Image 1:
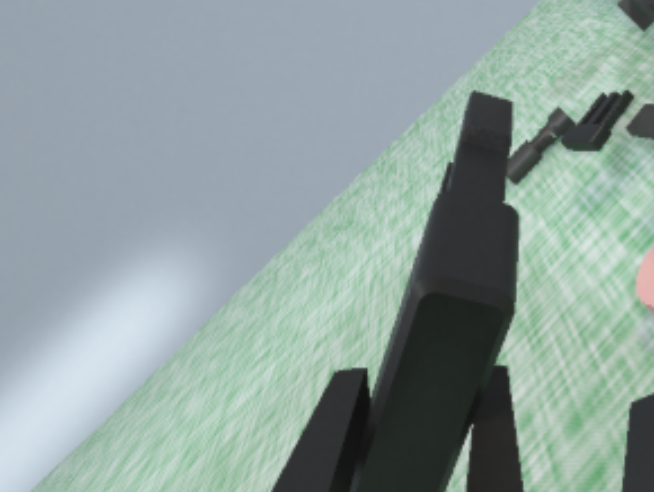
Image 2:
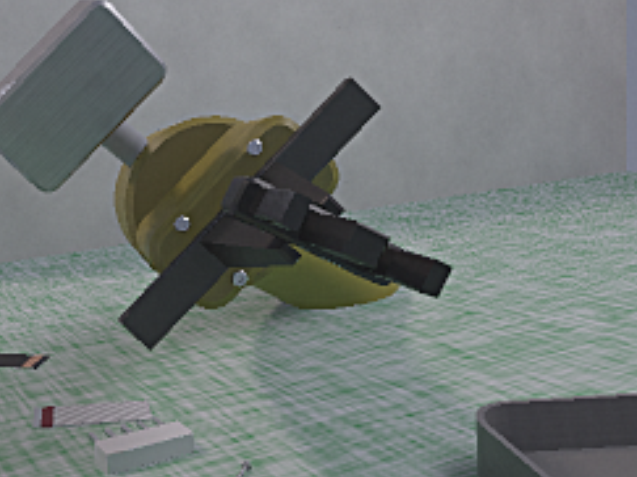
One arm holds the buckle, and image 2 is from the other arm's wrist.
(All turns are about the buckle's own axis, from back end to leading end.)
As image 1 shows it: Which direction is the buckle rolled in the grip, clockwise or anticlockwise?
clockwise
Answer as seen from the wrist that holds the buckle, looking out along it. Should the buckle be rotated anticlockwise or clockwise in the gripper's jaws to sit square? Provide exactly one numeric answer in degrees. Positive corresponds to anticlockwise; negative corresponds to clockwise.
18
